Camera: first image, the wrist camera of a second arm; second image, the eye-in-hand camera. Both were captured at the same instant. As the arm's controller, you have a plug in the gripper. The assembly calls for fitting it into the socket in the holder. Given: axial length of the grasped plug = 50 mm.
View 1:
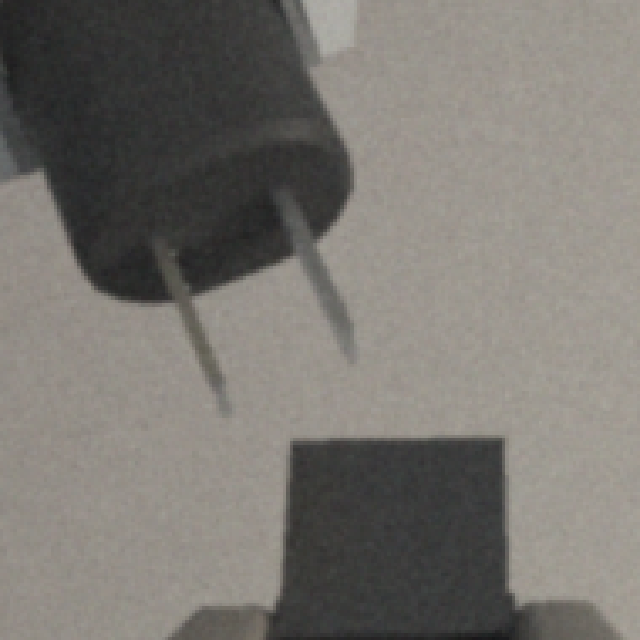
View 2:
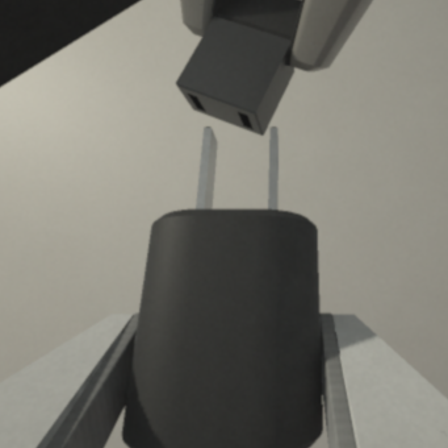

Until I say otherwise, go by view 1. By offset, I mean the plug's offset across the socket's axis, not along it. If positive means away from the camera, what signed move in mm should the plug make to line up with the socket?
+6.5 mm

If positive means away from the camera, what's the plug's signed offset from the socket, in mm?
-6.5 mm

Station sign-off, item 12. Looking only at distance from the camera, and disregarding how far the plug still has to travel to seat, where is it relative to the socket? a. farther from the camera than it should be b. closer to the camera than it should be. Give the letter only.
b

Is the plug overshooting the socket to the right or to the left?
left

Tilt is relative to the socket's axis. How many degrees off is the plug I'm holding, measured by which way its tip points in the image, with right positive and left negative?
24°
